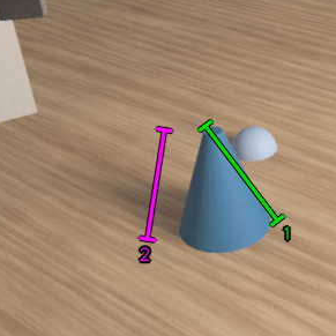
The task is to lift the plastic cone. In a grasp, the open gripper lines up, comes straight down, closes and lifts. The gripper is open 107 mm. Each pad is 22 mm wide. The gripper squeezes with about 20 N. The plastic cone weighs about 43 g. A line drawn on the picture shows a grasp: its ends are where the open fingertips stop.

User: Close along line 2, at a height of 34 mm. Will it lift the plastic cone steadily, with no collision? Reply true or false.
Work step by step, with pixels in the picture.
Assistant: Open fingertips: (164, 129) and (147, 239)
Way in: clear.
Between the pads: nothing. They close 8 mm to the side of it.
Answer: false
